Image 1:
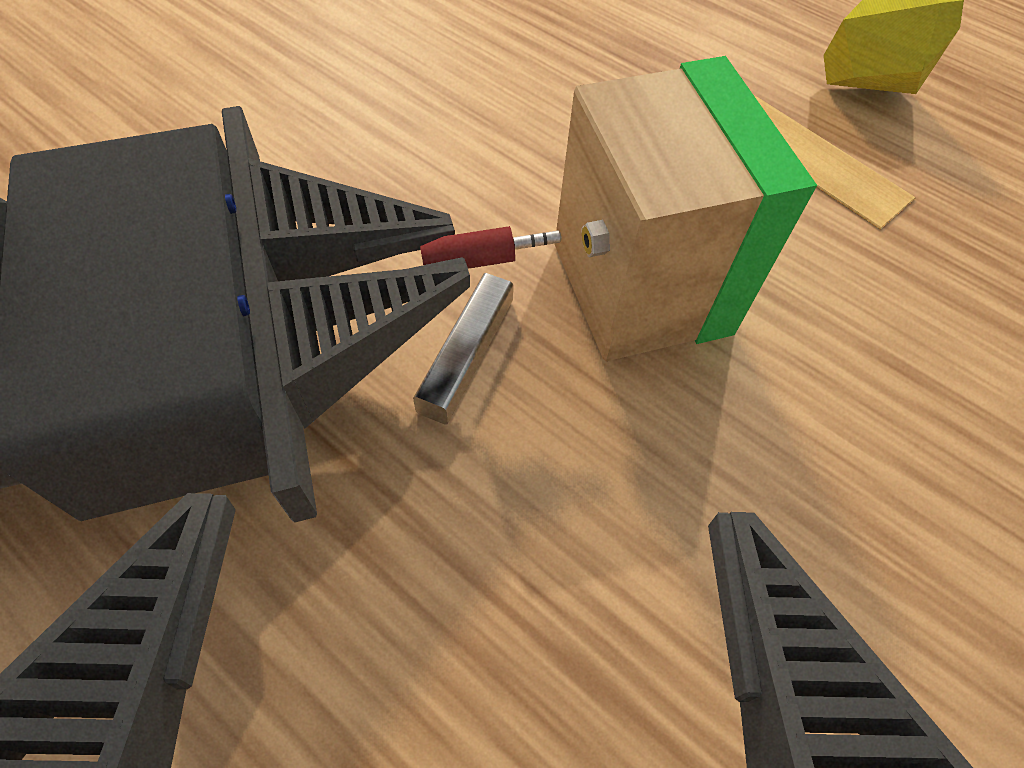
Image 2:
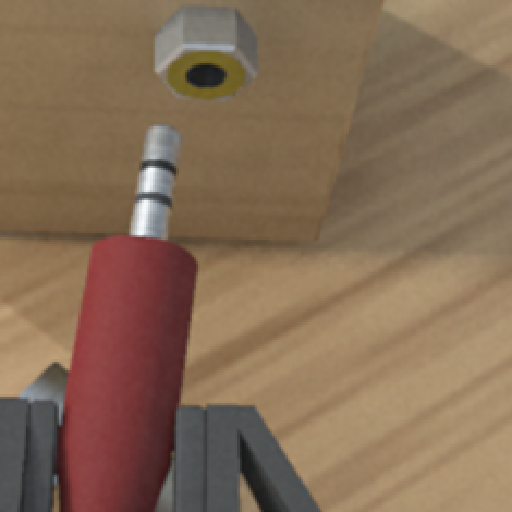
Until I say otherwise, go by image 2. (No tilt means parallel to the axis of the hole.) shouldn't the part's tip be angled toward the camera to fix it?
no
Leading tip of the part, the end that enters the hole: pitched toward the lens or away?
Toward the lens
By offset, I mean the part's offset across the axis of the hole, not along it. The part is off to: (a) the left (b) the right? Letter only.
a
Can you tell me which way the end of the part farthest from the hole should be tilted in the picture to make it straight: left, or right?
Right
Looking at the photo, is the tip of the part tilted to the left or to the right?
To the right.
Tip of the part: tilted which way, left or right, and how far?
6° to the right
